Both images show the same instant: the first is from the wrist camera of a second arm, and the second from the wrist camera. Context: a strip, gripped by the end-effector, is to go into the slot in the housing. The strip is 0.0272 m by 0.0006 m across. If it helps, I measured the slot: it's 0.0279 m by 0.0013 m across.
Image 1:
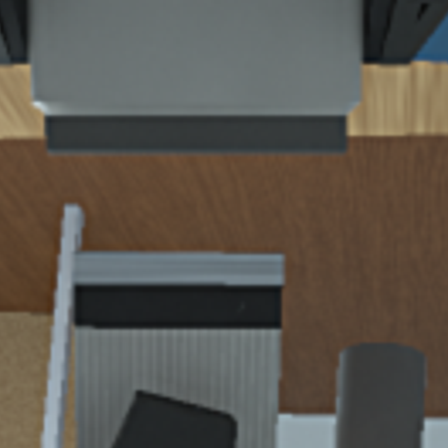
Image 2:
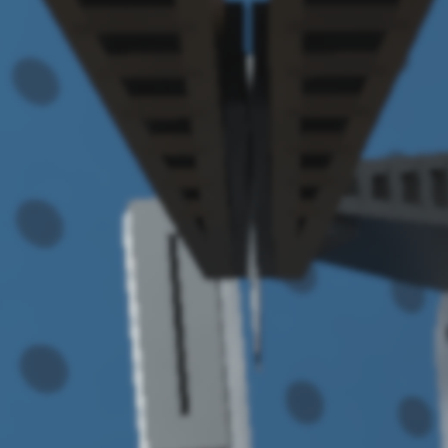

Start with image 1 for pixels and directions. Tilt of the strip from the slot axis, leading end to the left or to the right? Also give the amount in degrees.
1° right

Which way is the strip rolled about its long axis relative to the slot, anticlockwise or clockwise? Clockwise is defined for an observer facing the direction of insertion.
clockwise

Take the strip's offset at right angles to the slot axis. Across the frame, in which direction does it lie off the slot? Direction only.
left

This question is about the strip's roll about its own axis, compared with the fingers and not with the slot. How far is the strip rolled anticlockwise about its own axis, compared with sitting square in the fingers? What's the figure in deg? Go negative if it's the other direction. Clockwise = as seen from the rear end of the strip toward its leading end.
0

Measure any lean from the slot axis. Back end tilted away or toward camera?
toward

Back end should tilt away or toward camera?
away

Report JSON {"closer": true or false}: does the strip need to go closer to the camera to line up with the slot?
{"closer": false}

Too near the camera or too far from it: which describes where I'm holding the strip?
Too near the camera.

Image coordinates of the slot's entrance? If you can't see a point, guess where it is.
[197, 147]

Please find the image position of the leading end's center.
[178, 252]

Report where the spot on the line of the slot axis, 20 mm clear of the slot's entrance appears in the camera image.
[198, 291]

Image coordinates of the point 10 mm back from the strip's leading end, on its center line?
[177, 328]

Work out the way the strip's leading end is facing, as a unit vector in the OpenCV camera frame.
[0.02, -0.95, -0.31]

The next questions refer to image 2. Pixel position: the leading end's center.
[257, 278]

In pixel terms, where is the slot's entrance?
[178, 324]

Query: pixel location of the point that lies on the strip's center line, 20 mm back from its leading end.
[254, 226]

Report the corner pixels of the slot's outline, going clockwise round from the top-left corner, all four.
[167, 234], [176, 233], [189, 413], [181, 414]

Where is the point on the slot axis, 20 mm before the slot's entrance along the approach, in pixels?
[161, 284]

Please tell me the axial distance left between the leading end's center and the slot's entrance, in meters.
0.012

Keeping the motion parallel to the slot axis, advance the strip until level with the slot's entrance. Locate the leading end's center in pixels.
[261, 302]

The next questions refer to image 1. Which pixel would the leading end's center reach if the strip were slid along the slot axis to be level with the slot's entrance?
[177, 161]
